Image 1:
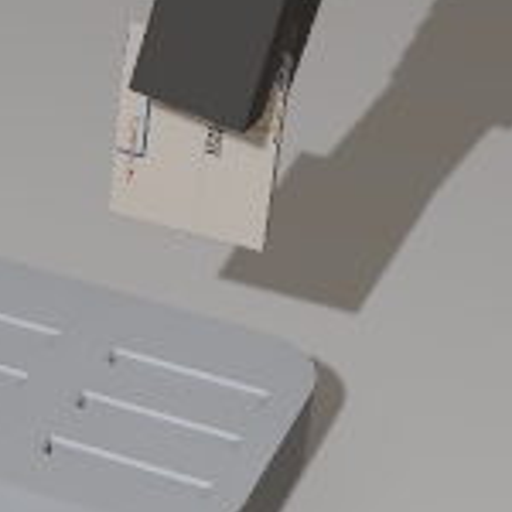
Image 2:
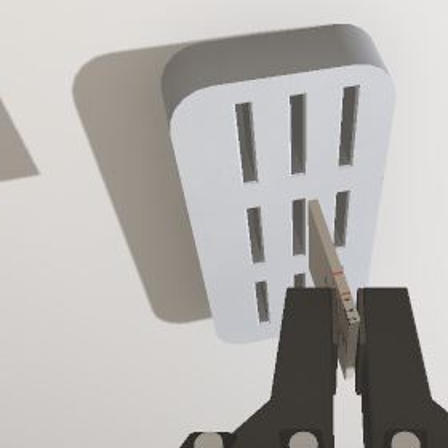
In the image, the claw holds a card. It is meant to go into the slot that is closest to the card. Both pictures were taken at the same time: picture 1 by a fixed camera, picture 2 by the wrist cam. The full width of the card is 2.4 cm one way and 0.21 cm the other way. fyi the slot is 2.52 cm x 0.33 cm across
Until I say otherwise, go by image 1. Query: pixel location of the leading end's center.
(187, 229)
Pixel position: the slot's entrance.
(156, 420)
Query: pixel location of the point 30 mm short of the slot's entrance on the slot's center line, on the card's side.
(175, 256)
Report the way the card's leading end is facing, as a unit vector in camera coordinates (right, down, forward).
[-0.05, 0.83, 0.55]
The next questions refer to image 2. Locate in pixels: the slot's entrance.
(297, 138)
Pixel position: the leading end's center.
(312, 235)
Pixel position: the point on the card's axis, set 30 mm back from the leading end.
(349, 344)
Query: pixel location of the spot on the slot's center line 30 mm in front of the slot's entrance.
(328, 225)
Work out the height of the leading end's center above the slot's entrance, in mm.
32.3 mm
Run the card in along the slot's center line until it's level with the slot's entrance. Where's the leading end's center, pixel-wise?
(280, 141)
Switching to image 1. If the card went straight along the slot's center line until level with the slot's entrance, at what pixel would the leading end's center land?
(166, 406)
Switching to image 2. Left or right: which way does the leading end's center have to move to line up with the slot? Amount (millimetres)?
Right, 4.2 mm
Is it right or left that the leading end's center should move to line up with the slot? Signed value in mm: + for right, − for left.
4.2
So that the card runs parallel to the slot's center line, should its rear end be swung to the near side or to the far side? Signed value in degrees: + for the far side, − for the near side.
0.0
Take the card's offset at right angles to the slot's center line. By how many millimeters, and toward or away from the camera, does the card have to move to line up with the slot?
1.1 mm away from the camera.
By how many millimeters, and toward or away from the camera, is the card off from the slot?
1.1 mm toward the camera.
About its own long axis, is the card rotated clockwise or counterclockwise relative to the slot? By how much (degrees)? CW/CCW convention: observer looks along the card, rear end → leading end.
Counterclockwise, 1.2°
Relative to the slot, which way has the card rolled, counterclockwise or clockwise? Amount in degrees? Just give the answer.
Counterclockwise, 1.2°
